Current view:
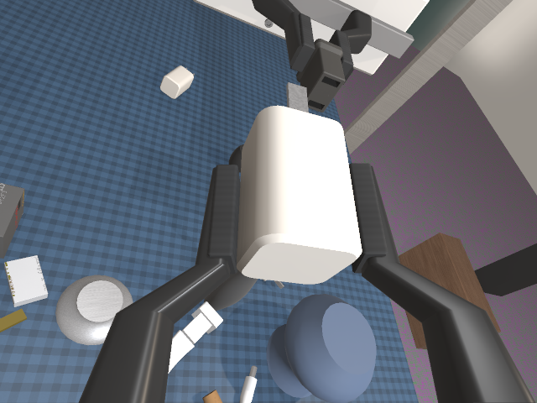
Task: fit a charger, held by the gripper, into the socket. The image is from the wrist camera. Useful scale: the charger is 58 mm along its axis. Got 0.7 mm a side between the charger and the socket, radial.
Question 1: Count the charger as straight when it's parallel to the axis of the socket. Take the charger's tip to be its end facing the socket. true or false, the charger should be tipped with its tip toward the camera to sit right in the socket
false

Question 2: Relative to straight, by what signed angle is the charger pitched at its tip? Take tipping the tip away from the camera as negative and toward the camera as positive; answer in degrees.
+4°

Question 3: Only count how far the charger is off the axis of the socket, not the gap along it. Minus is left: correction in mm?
13 mm

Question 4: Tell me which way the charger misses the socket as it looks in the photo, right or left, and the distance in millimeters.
Left, 13 millimeters

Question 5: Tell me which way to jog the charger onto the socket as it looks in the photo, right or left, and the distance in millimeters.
Right, 13 millimeters

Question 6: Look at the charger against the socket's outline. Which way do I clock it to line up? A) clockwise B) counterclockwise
A

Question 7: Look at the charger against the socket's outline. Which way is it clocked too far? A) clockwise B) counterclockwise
B

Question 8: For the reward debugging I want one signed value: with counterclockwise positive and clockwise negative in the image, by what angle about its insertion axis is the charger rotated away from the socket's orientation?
4°

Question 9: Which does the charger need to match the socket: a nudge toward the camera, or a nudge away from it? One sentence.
It needs a nudge away from the camera.

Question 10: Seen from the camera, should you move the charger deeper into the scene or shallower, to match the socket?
Deeper

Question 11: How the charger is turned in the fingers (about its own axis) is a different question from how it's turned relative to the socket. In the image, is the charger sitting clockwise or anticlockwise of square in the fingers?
clockwise
